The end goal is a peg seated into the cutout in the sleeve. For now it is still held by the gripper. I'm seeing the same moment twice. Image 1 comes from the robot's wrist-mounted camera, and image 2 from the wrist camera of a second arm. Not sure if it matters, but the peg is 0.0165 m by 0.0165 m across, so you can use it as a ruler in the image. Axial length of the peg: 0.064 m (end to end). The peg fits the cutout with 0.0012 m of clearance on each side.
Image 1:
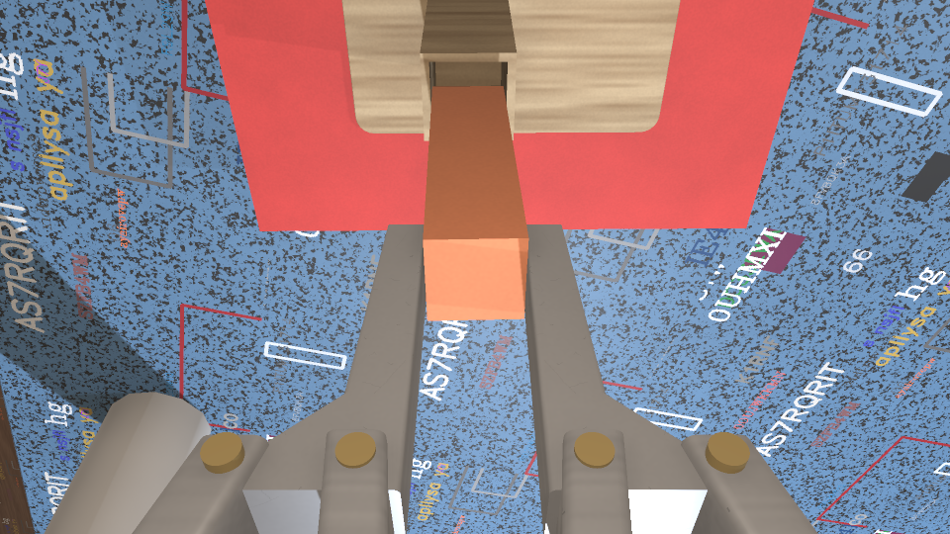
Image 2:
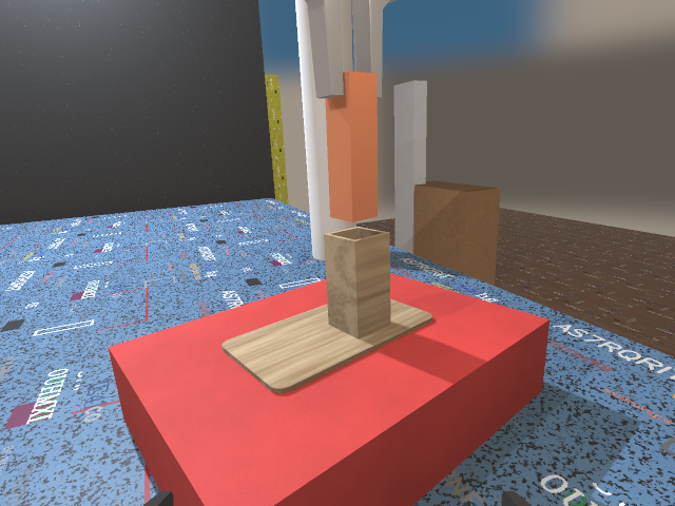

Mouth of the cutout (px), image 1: (468, 98)
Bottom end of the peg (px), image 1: (468, 119)
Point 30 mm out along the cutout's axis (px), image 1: (469, 158)
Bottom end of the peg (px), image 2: (353, 216)
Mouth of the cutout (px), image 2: (356, 233)
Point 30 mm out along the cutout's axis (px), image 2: (354, 171)
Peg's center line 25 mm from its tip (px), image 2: (352, 164)
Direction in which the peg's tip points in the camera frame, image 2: [0.03, 0.95, 0.31]
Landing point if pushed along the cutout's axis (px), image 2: (354, 232)
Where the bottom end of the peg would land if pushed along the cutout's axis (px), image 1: (468, 105)

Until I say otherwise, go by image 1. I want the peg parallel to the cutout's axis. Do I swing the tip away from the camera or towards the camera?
Towards

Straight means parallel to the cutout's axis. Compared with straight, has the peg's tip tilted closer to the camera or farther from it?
Farther from the camera.

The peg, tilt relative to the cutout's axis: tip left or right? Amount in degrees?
1° left

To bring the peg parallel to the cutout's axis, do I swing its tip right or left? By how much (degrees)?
1° right

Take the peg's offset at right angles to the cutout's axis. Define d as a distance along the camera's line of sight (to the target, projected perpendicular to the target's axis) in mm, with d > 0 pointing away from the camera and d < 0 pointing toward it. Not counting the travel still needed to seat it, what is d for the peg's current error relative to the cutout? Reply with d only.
2

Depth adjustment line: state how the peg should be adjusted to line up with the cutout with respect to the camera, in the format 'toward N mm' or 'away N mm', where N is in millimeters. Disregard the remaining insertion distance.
toward 2 mm
